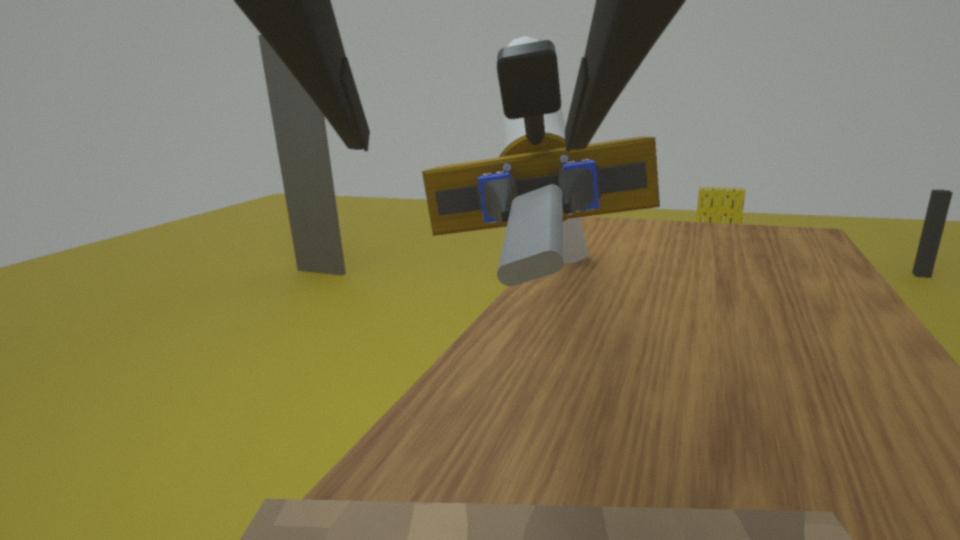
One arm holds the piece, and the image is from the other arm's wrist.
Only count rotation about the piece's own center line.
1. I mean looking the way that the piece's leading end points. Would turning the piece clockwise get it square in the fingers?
no

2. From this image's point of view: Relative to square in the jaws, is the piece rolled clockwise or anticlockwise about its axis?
anticlockwise

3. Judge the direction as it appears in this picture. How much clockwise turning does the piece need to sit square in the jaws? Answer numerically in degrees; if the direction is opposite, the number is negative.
14
